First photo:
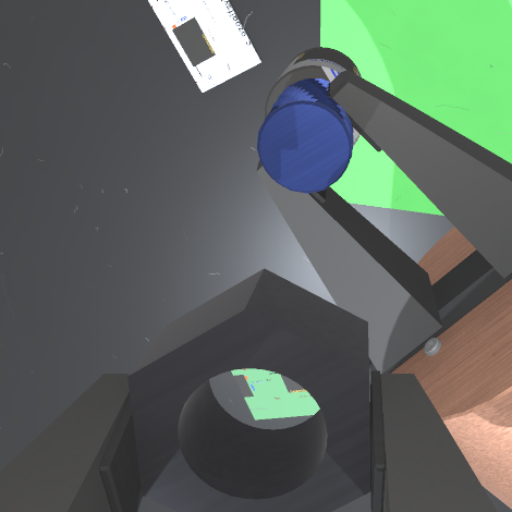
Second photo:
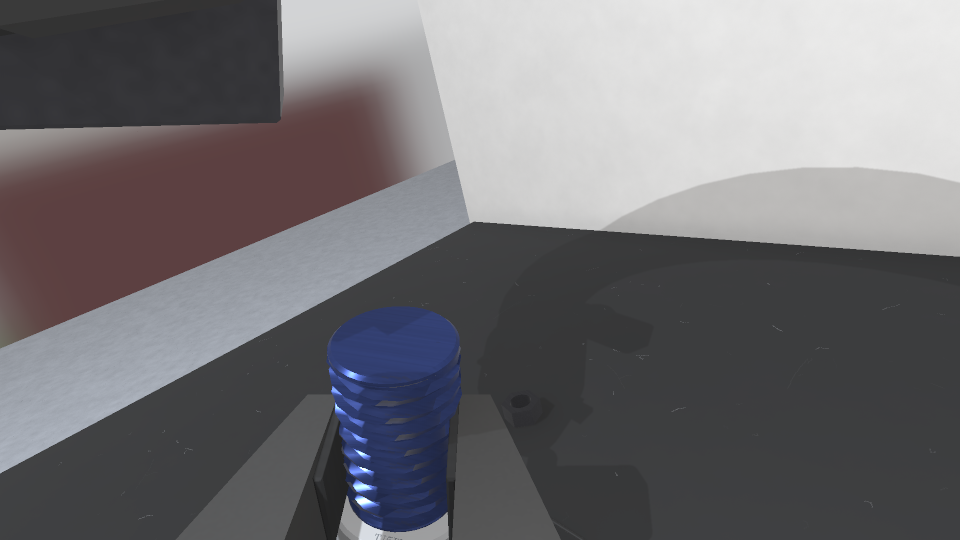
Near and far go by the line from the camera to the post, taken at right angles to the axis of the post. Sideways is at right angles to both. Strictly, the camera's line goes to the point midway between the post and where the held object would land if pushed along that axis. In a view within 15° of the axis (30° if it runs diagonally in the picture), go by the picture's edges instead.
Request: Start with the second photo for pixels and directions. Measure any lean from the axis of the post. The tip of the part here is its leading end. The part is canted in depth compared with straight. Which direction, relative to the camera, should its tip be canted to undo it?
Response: Away from the camera
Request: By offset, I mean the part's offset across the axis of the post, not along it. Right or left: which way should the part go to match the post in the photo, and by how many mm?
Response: Right, 26.9 mm
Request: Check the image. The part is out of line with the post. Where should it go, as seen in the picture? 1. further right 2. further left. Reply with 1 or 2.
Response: 1
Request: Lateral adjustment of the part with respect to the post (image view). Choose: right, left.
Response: Right
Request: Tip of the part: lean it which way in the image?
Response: Right
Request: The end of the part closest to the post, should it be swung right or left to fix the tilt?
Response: It should be swung right.
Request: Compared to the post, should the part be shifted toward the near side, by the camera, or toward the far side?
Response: Toward the far side, 8.5 mm.
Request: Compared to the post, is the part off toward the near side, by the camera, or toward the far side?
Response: Toward the near side, 8.5 mm.
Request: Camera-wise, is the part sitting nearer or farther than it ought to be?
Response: nearer
